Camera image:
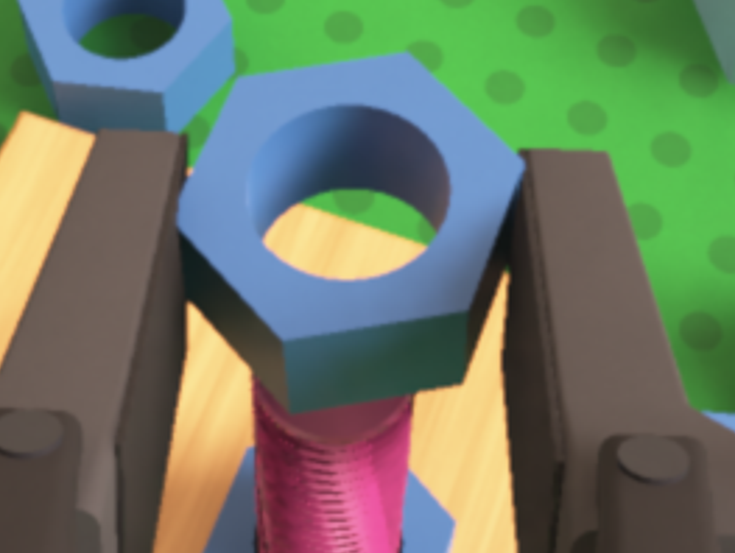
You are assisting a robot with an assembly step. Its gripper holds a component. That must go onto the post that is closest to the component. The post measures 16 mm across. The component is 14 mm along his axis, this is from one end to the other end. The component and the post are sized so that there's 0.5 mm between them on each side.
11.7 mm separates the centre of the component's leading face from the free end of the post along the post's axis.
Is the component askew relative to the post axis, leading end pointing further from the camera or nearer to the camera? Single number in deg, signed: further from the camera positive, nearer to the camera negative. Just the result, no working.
-2
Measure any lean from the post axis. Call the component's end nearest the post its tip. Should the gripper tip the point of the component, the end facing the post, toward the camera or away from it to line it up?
Away from it
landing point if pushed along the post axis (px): [348, 328]
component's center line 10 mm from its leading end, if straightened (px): [354, 216]
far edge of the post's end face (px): [337, 292]
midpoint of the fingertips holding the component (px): [348, 250]
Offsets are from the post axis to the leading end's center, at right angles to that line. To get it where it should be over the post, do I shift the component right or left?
left
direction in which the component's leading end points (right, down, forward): [0.01, 0.57, 0.82]
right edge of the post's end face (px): [413, 366]
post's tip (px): [334, 363]
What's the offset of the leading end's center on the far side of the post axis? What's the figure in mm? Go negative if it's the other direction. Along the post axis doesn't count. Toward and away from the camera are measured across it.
3.6
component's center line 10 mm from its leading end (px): [349, 211]
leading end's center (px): [351, 271]
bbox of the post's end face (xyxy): [255, 292, 412, 437]
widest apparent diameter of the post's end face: 157 px
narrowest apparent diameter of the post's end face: 144 px
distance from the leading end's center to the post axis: 3.8 mm
